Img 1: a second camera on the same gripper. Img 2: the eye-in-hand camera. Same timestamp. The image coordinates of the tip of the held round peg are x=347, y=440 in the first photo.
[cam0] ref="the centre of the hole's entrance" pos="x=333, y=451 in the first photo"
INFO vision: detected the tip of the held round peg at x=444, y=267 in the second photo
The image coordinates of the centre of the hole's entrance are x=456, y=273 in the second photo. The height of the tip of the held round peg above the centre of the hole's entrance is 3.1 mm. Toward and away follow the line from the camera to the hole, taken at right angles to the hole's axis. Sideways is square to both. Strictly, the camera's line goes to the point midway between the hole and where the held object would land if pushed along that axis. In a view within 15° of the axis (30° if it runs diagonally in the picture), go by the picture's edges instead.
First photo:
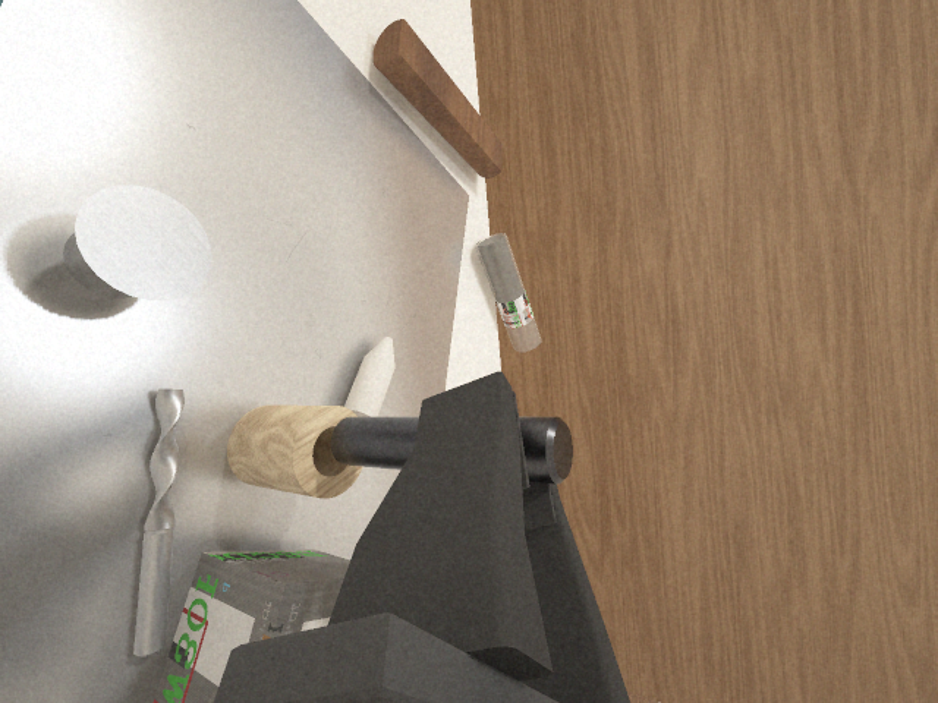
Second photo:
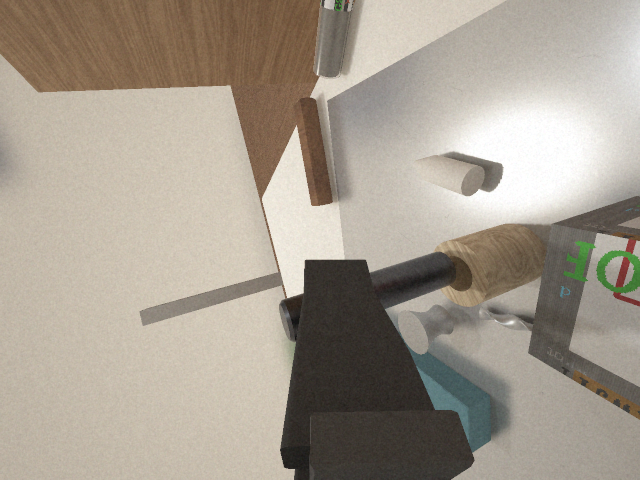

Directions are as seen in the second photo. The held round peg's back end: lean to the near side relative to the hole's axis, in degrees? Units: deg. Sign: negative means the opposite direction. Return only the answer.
-1

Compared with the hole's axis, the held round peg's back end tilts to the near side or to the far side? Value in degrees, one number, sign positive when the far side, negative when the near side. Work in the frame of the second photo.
1

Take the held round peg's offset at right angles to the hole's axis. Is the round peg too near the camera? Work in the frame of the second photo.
No
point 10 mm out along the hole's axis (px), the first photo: x=354, y=453
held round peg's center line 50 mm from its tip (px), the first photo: x=472, y=446
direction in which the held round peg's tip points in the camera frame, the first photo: [-0.84, 0.08, 0.53]
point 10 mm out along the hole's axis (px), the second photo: x=439, y=279
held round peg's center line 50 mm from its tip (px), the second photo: x=347, y=300
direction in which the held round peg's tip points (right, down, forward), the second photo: [0.92, -0.23, 0.33]
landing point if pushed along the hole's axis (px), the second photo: x=449, y=266
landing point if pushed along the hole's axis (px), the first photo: x=341, y=440
